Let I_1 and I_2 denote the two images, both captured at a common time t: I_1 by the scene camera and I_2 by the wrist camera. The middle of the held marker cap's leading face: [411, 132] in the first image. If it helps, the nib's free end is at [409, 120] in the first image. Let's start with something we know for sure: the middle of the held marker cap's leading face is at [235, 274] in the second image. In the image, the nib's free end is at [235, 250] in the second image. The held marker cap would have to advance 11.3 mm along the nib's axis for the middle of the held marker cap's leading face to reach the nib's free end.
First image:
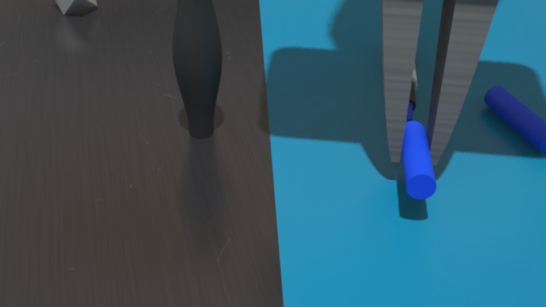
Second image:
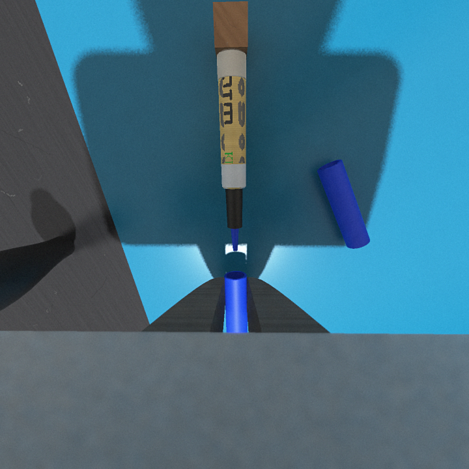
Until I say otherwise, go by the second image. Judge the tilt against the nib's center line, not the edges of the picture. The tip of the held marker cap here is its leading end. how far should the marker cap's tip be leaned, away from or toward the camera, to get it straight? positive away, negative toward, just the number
-6°

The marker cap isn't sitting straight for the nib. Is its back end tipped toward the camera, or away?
Toward

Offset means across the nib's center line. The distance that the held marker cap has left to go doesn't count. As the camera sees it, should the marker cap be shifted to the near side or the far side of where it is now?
the far side

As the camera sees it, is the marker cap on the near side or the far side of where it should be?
the near side
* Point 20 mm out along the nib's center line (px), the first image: [412, 149]
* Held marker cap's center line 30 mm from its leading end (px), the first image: [418, 172]
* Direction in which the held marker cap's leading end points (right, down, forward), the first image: [0.09, -0.51, 0.86]
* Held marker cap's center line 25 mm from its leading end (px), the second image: [236, 323]
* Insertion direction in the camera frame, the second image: [-0.02, -0.94, -0.33]
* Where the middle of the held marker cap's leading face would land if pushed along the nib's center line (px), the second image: [235, 252]
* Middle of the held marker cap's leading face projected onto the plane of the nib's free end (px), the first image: [410, 116]

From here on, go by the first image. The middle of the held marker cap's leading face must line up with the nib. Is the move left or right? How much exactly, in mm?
Left, 0.4 mm

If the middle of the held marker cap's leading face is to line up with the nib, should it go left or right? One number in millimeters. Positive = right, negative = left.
-0.4
